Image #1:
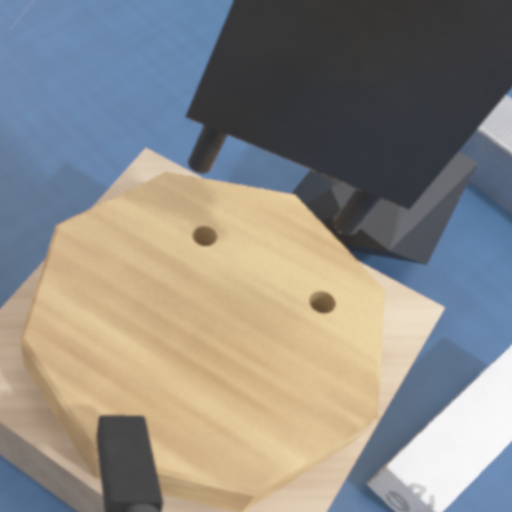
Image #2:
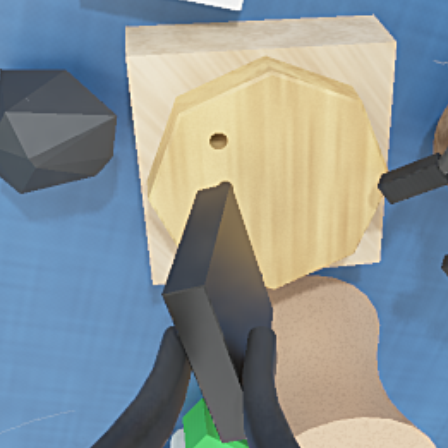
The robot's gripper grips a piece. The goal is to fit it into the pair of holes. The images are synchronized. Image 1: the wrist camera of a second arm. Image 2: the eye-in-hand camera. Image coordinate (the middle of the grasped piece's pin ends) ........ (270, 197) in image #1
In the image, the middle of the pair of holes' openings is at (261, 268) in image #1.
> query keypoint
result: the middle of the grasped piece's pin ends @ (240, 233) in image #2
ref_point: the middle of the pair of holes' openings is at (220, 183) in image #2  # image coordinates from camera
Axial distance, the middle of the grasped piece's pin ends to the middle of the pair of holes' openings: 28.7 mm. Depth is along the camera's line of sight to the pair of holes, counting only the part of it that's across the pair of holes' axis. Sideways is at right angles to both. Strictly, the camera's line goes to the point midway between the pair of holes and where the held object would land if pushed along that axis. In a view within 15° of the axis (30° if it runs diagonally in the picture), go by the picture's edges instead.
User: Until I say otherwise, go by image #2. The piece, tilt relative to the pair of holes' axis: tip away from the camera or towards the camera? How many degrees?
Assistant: 8.1° away
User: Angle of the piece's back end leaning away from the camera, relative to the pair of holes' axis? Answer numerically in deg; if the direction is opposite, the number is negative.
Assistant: -8.1
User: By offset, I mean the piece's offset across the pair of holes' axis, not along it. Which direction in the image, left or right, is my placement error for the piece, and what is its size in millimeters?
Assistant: Right, 3 mm
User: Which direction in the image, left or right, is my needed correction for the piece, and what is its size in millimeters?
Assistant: Left, 3 mm
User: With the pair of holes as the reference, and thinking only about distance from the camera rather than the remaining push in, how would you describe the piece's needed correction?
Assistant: Closer to the camera
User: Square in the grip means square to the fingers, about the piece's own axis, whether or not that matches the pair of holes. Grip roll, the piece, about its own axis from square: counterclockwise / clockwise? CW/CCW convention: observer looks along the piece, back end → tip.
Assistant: counterclockwise
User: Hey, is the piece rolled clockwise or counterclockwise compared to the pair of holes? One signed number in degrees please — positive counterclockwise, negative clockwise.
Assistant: 15.1
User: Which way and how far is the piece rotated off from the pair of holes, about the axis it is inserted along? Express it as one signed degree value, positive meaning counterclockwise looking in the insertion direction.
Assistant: +15.1°
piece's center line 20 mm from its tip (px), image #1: (315, 123)
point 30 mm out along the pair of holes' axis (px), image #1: (293, 190)
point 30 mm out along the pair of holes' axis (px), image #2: (230, 227)
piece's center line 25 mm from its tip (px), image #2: (233, 269)
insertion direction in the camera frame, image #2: [-0.19, -0.56, 0.80]
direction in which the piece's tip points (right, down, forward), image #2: [0.01, -0.48, 0.88]
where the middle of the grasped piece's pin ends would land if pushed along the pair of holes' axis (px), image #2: (230, 190)
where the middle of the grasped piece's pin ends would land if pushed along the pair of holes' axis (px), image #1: (243, 271)
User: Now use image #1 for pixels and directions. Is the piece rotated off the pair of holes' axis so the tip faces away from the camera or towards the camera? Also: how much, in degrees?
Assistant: 10.2° towards
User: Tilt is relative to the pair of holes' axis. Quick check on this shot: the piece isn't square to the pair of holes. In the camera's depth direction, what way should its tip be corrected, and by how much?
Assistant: Away from the camera, 10.2°
